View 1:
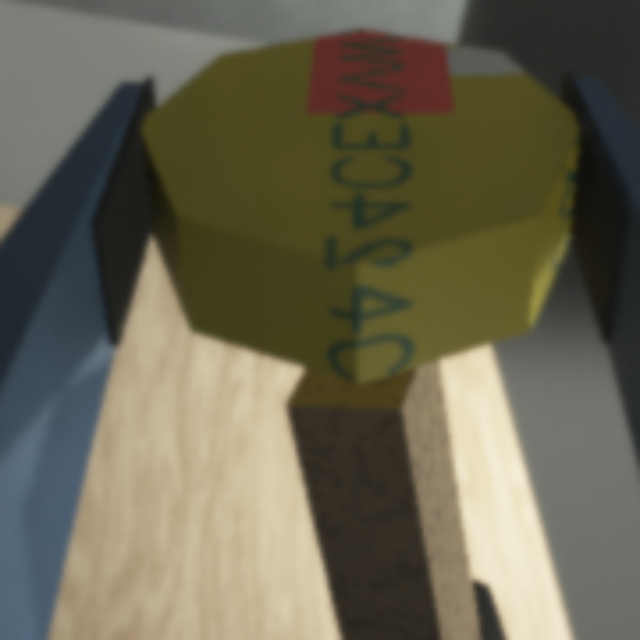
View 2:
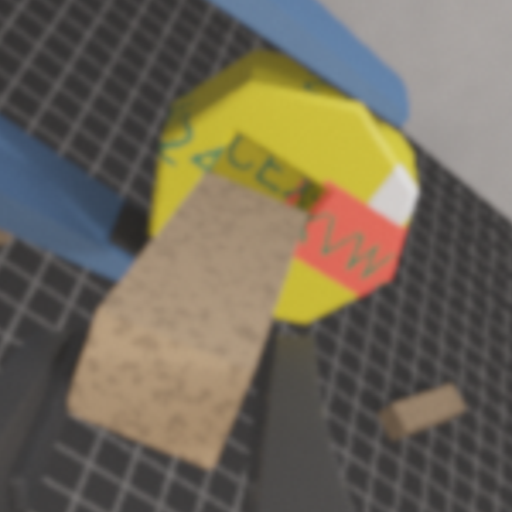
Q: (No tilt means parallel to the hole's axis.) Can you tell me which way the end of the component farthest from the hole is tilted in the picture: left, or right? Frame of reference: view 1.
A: Right
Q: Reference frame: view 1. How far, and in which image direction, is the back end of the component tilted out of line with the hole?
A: 8° to the right
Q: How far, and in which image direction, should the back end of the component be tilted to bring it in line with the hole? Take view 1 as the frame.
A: 8° to the left
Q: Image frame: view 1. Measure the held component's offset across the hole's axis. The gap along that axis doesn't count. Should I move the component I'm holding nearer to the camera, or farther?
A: I should move it farther.
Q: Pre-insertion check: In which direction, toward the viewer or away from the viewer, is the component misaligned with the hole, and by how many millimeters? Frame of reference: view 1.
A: Toward the viewer, 1.8 mm
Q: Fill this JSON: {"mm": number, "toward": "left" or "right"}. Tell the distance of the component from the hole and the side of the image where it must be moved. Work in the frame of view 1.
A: {"mm": 0.9, "toward": "right"}
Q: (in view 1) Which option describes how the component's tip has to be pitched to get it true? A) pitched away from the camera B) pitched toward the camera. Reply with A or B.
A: B
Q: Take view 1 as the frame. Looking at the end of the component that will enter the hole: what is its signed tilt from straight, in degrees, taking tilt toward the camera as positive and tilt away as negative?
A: -11°
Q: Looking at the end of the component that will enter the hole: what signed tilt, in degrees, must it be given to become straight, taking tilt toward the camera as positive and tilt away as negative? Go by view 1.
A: 11°
